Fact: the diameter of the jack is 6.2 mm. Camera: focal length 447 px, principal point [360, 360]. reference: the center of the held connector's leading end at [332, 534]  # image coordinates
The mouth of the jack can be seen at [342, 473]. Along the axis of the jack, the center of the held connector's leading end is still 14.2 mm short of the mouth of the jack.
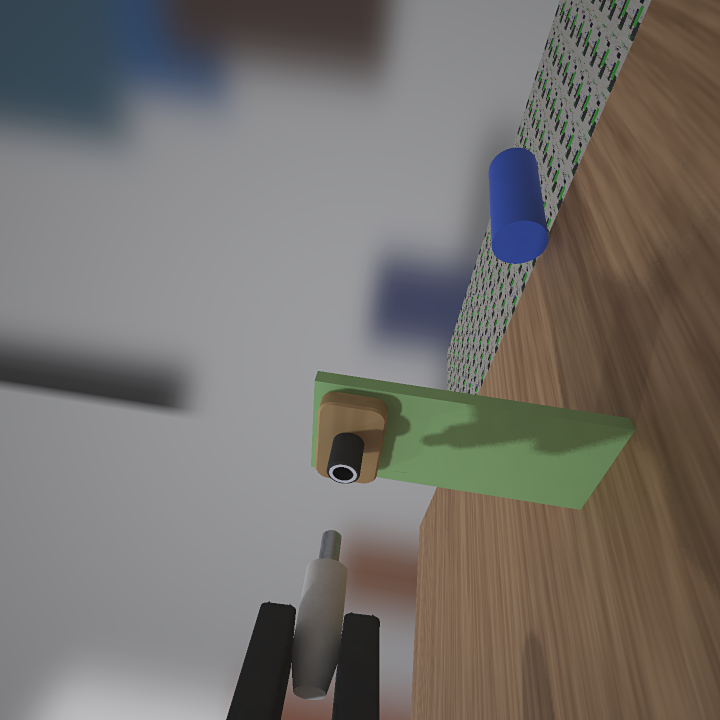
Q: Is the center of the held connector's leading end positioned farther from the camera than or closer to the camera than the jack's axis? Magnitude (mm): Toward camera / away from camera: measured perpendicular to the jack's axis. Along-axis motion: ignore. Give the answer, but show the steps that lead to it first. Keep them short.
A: Tip at [332, 534], jack at [342, 473]
Gap along the axis ≈ 14.2 mm
Pushed straight in, it lands at [340, 492]
Its miss has a component of 18.6 px farther from the camera
Scale that way ≈ 2.05 px/mm
Offset = 18.6 / 2.05 = 9.1 mm
Answer: farther, 9.1 mm
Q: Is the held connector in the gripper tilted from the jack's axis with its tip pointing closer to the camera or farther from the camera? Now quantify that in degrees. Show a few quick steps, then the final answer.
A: If it were straight, the held connector would be seen about 59° from end-on
It's seen about 55° from end-on
Its tail end leans 59 - 55 = 4° closer to the camera, so its tip points farther from the camera
Answer: farther, 4°
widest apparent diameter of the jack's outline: 21 px
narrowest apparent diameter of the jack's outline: 13 px
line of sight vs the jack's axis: 52°
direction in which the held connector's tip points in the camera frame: [0.07, -0.55, 0.83]
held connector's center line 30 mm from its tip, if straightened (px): [310, 652]
